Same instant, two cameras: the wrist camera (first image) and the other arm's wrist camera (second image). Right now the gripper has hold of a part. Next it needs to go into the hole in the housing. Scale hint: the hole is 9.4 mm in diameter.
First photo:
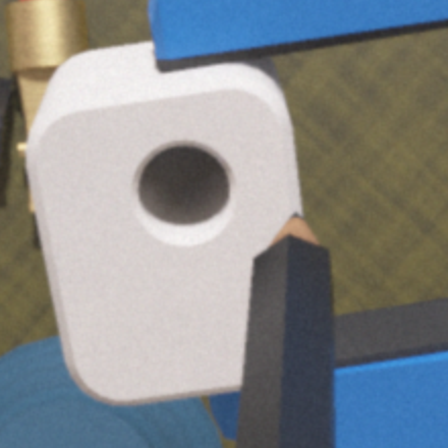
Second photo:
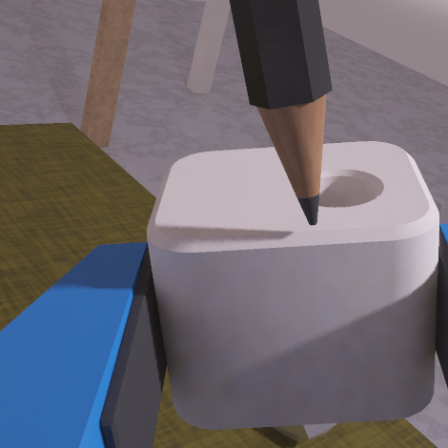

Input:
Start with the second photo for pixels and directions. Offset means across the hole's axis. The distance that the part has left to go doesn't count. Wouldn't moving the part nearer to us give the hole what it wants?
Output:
No
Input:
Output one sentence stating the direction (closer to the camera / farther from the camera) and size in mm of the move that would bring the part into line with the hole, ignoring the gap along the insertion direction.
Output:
Move it 11.1 mm farther from the camera.
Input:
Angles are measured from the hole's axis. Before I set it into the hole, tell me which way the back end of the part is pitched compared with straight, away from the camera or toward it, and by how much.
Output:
Away from the camera by 4.9°
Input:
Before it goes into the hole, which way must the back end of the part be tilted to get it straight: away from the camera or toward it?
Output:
The back end must be tilted 4.9° toward the camera.
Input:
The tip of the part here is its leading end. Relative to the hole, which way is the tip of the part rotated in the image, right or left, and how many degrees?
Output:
Right, 6.7 degrees
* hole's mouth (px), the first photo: (184, 193)
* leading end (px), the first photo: (295, 215)
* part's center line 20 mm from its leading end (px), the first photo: (292, 303)
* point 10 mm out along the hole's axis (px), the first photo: (183, 221)
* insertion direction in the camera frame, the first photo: [-0.02, -0.47, 0.88]
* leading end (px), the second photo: (313, 223)
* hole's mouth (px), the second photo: (338, 187)
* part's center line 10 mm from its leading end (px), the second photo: (297, 133)
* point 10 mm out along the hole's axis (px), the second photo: (336, 107)
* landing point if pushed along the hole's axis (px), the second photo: (313, 232)
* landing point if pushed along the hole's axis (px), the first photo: (295, 213)
